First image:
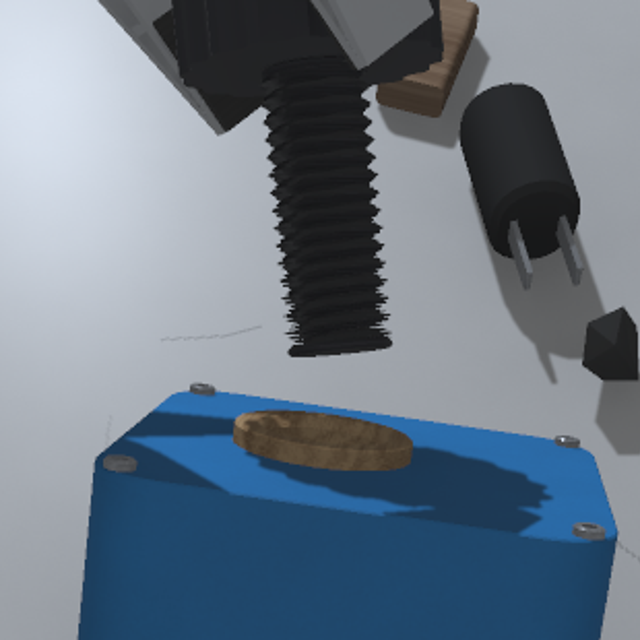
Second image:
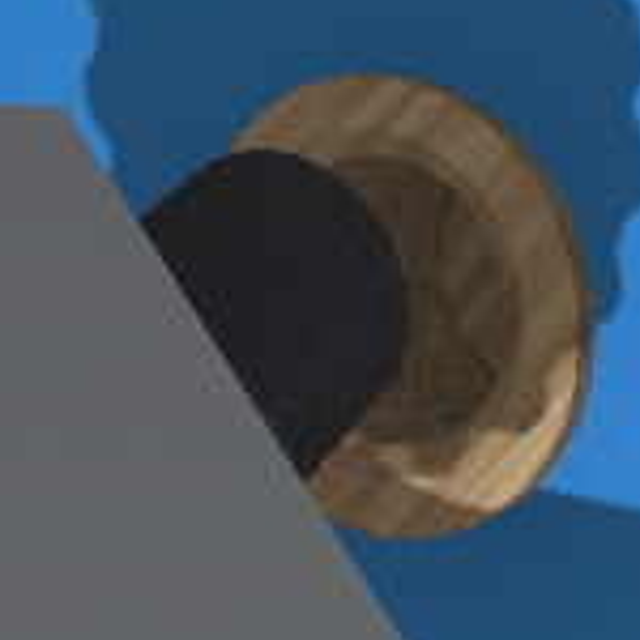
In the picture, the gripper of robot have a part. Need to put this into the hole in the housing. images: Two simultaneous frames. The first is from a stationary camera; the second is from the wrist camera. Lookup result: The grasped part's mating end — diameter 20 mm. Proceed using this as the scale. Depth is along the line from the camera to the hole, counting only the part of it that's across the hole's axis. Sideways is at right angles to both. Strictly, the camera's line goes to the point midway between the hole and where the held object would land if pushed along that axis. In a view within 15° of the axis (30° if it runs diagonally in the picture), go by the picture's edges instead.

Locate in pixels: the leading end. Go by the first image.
(340, 352)
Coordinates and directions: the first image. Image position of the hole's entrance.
(324, 429)
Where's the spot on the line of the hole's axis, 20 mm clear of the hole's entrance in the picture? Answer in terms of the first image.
(338, 322)
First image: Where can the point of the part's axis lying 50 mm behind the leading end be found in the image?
(313, 75)
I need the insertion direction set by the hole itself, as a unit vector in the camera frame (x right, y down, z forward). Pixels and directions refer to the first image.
[-0.13, 0.97, 0.22]
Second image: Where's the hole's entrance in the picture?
(373, 298)
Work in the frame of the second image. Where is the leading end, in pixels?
(288, 279)
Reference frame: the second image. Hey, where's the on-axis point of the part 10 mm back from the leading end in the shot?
(230, 333)
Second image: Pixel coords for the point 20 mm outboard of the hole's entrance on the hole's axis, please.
(249, 318)
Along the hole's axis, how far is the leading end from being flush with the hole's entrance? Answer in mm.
14.9 mm
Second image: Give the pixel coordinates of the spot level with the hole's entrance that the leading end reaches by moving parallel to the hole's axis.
(377, 267)
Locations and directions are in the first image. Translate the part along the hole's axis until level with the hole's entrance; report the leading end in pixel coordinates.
(330, 432)
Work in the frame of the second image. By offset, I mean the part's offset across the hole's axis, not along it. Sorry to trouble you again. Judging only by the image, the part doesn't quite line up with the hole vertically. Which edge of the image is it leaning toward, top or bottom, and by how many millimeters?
Top, 2.2 mm
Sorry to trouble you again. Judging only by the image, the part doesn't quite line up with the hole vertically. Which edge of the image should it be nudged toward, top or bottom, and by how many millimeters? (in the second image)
Bottom, 2.2 mm
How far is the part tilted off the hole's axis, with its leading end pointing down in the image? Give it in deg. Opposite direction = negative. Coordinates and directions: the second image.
-17
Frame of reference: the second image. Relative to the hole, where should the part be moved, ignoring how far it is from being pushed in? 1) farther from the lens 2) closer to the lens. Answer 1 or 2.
1
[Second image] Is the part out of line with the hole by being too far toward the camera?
Yes
